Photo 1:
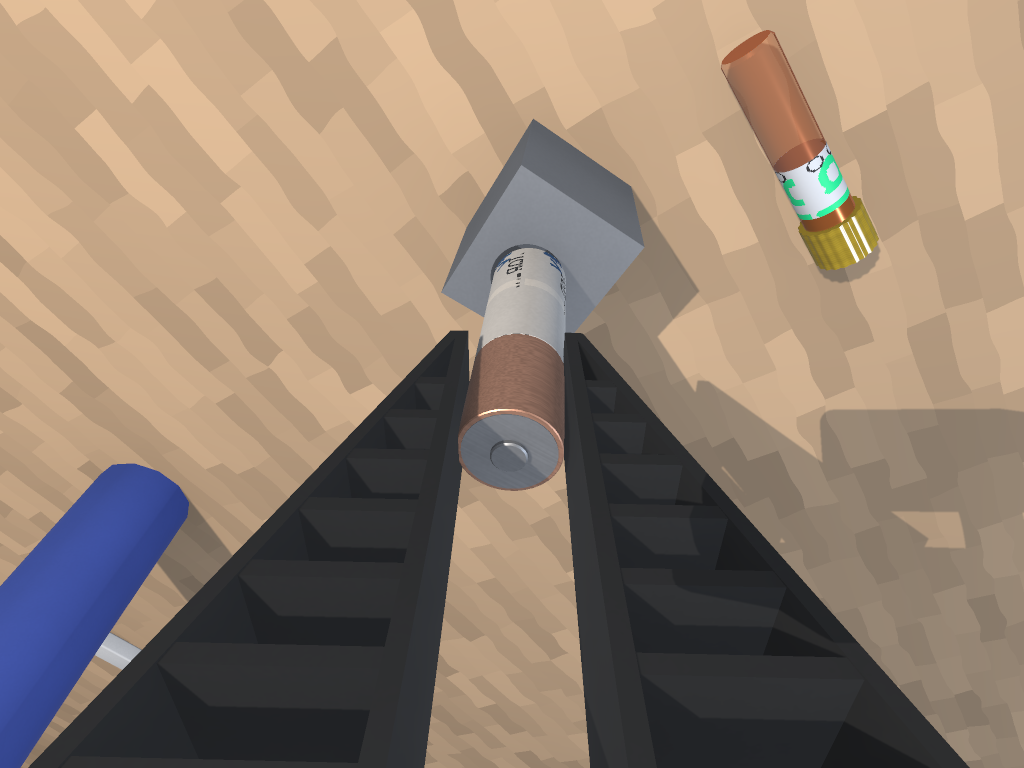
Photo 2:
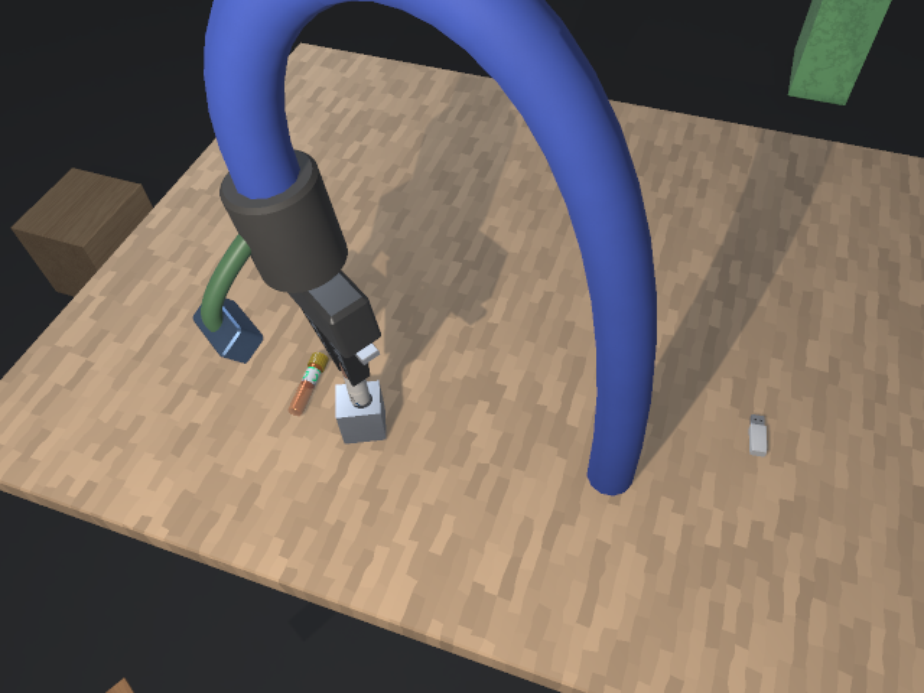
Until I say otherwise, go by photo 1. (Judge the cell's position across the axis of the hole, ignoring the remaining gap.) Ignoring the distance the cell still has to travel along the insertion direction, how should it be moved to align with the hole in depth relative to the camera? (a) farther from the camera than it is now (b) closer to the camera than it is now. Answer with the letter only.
a

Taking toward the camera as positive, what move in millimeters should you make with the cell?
-1 mm

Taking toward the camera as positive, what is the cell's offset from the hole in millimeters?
1 mm

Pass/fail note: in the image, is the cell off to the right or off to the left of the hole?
Off to the right

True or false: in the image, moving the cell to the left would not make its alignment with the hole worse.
True

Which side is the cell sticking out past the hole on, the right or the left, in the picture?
right
